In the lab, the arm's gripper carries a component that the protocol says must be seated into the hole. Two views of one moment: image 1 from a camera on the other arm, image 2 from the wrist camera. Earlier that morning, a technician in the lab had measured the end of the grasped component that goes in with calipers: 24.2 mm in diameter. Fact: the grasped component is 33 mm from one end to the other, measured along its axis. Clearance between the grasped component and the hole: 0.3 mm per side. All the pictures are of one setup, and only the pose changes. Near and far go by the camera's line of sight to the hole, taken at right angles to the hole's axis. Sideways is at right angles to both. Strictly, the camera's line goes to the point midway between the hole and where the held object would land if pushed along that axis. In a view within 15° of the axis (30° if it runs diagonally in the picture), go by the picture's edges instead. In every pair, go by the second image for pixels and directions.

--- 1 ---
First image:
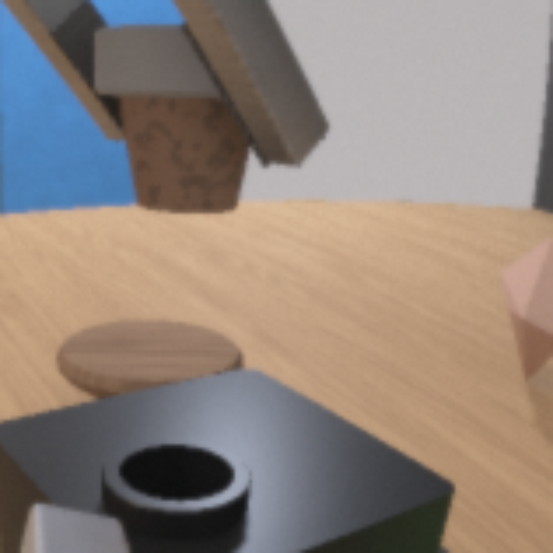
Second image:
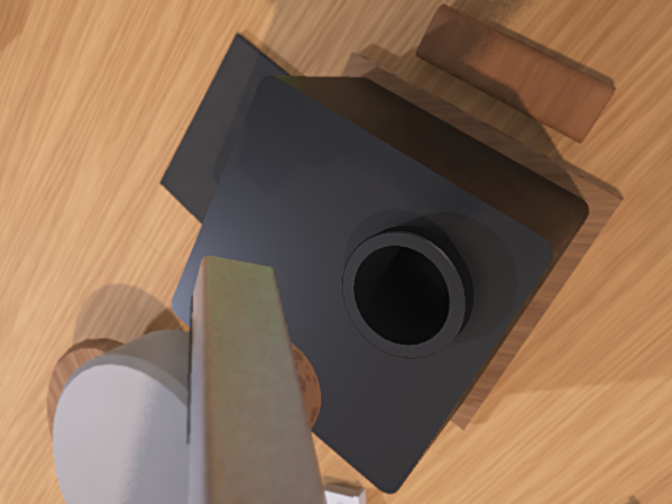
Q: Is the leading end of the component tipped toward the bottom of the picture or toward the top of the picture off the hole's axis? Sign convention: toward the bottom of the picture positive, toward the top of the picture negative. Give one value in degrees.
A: 0
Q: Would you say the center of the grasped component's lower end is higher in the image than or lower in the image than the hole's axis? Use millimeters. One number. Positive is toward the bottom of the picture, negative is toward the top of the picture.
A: 0.0
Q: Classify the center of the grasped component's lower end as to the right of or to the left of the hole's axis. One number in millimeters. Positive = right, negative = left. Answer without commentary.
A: 0.0

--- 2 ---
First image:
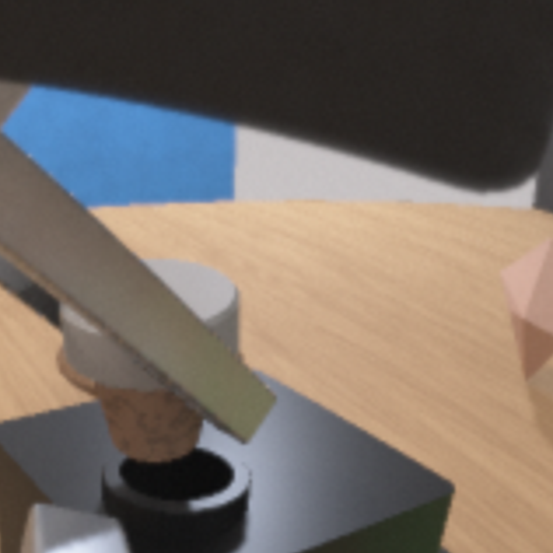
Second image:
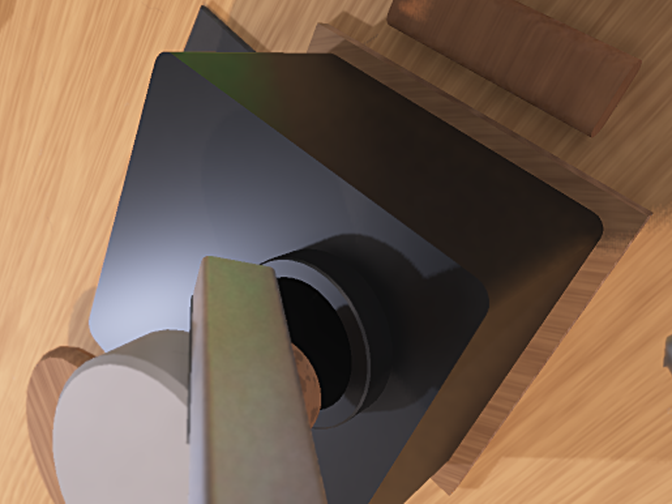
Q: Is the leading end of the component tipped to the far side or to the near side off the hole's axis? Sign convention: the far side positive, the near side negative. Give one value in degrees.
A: +8
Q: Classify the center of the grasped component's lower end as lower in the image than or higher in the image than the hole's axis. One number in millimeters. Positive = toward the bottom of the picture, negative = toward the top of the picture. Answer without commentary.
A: +4.6

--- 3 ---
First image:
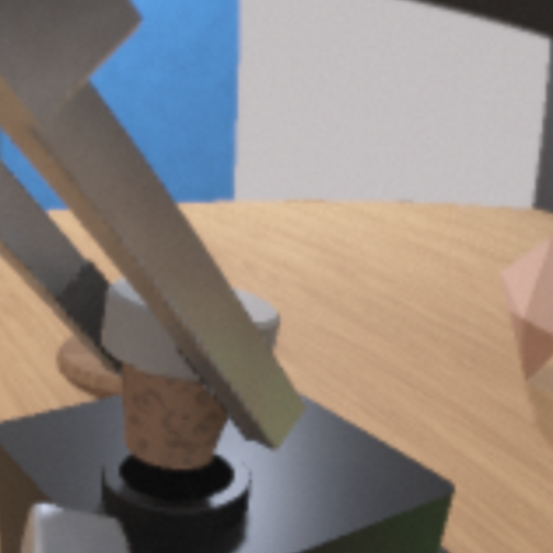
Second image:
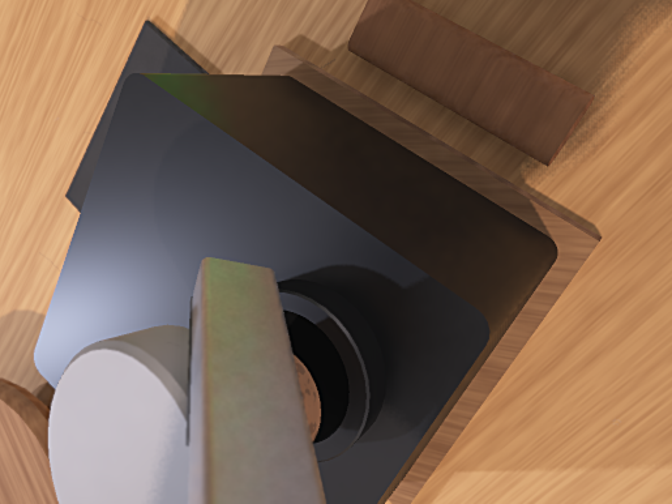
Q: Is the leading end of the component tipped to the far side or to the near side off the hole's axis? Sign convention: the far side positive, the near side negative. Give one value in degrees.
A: -1
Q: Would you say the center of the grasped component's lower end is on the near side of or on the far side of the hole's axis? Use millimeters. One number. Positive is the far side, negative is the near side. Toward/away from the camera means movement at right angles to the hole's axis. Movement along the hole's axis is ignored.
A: -0.1
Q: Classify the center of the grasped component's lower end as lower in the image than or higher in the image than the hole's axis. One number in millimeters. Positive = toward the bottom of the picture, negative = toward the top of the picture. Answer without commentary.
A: +2.0

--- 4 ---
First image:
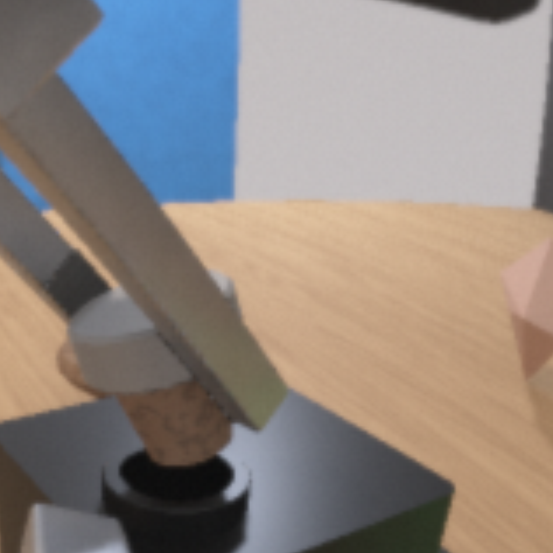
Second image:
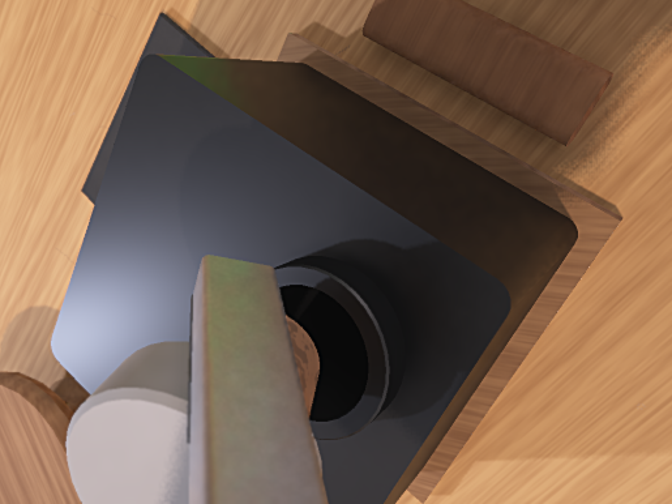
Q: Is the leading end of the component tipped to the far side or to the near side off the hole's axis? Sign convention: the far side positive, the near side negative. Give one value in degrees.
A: 0
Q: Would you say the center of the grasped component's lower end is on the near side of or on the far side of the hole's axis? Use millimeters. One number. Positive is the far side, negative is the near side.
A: +2.4
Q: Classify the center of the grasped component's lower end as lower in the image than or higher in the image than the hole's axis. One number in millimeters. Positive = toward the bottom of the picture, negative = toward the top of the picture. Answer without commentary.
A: -3.1
